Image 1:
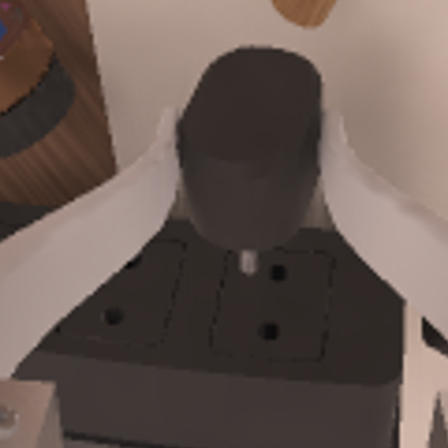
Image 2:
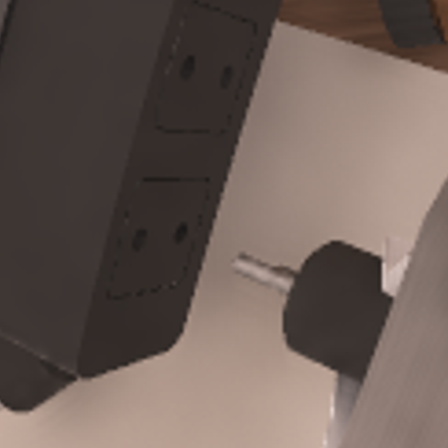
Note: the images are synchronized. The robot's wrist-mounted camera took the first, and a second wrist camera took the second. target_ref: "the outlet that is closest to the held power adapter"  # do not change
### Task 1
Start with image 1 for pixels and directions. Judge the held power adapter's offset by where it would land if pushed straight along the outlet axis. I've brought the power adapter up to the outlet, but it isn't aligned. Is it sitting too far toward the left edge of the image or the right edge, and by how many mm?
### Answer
The left edge, 2 mm
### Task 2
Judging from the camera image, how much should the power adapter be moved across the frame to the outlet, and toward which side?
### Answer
2 mm toward the right
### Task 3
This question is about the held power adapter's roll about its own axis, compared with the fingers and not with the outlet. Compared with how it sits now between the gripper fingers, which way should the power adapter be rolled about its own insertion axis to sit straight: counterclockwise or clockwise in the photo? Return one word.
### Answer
counterclockwise
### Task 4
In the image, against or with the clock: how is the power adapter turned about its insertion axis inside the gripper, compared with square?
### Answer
with the clock
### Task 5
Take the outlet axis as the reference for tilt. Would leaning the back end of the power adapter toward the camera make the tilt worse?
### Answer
Yes
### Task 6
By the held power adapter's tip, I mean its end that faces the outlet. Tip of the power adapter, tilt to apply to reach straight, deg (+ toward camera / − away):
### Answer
7°
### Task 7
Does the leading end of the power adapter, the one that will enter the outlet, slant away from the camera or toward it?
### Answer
away
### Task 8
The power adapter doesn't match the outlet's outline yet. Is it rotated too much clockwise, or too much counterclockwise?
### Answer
It's rotated too much clockwise.
